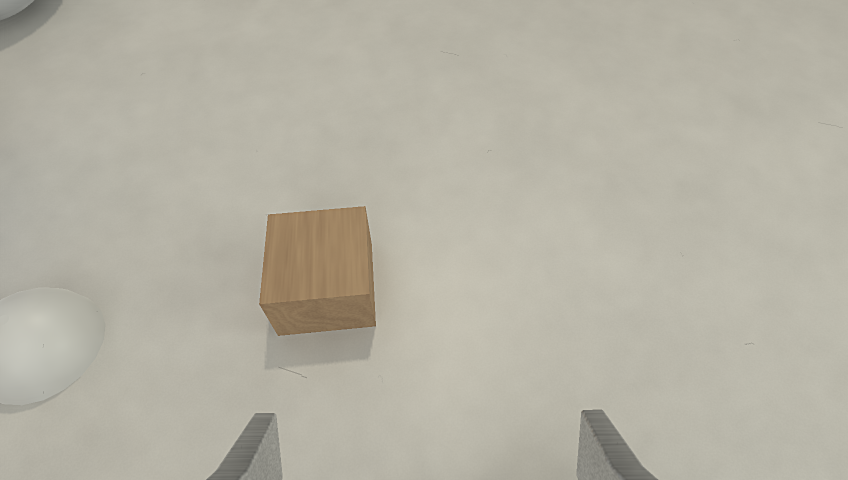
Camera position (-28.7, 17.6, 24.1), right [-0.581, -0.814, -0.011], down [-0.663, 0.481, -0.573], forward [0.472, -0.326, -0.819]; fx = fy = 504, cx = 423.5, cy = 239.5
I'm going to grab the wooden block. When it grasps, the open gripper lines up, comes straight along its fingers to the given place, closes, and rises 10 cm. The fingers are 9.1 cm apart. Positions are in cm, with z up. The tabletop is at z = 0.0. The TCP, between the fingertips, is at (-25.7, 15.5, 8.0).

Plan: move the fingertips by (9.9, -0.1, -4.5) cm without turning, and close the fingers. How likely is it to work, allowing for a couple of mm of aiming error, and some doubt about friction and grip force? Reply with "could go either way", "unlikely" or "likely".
likely

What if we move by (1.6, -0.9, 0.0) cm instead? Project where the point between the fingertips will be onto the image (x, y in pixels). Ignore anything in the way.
(422, 386)
